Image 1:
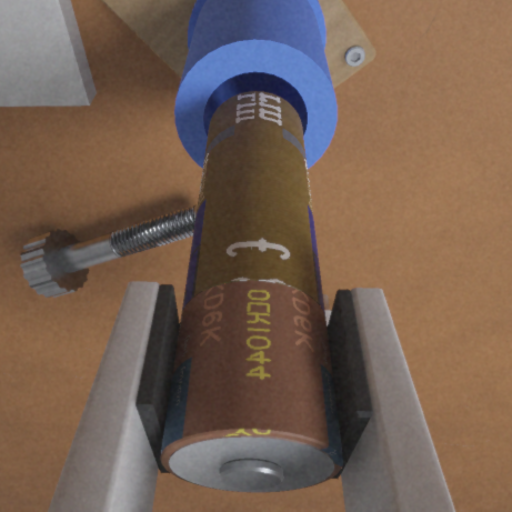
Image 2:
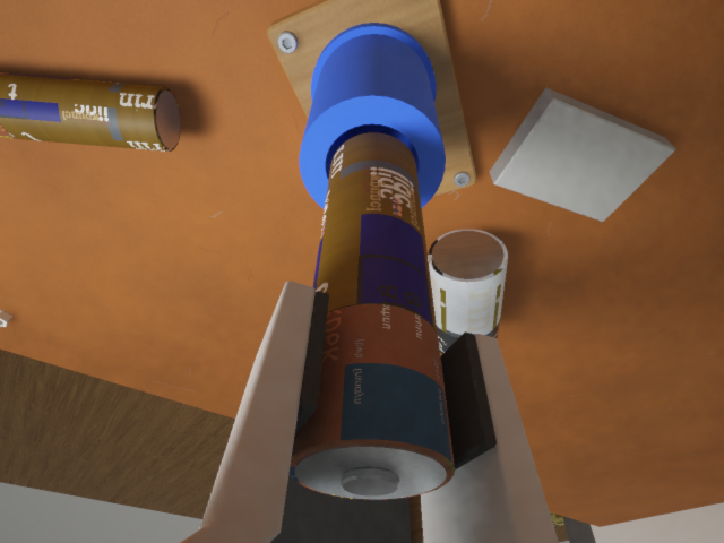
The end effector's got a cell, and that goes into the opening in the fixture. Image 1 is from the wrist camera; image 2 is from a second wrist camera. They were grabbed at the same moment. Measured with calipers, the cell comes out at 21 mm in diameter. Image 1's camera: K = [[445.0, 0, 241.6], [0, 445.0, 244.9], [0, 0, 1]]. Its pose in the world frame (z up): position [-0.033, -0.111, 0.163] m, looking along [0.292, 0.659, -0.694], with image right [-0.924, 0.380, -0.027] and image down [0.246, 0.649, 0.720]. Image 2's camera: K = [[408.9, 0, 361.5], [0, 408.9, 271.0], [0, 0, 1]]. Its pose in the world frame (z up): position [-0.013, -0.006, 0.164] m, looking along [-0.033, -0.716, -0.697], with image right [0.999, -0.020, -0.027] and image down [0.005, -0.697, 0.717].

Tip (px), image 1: [255, 134]
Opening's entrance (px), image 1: [255, 122]
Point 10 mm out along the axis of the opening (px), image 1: [255, 147]
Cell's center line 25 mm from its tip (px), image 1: [254, 208]
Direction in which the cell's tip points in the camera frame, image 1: [0.03, -0.72, 0.69]
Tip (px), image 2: [373, 172]
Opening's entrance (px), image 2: [372, 168]
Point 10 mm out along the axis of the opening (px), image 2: [371, 191]
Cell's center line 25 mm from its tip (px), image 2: [372, 239]
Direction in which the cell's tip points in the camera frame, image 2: [0.03, -0.71, 0.70]
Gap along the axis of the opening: 3.2 mm
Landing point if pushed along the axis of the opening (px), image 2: [373, 165]
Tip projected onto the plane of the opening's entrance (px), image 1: [255, 126]

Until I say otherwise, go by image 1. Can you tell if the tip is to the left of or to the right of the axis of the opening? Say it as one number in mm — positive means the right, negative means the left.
0.1

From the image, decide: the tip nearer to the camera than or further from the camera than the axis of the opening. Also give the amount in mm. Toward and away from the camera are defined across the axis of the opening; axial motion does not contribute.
1.1 mm further

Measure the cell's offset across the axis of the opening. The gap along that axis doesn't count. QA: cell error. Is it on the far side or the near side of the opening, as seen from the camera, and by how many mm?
Far side, 1.1 mm

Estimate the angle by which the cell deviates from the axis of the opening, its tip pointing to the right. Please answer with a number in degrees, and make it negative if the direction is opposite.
0.0

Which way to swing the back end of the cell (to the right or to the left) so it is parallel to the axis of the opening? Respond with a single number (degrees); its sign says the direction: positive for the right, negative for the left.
0.0

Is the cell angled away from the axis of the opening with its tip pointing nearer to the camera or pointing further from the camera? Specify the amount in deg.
0.2° nearer
